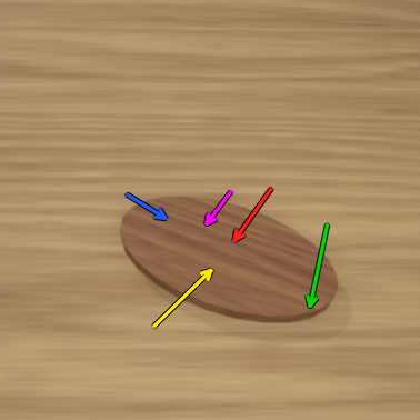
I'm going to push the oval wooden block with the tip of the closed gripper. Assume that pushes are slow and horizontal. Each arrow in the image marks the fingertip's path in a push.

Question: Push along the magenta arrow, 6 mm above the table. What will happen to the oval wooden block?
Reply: It slides, and turns counterclockwise by about 20° (seen from above).

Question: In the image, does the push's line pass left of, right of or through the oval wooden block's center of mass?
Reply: Left of it

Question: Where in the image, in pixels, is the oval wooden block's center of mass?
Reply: [225, 256]

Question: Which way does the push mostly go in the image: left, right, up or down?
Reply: down

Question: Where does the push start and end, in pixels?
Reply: From [230, 192] to [206, 223]
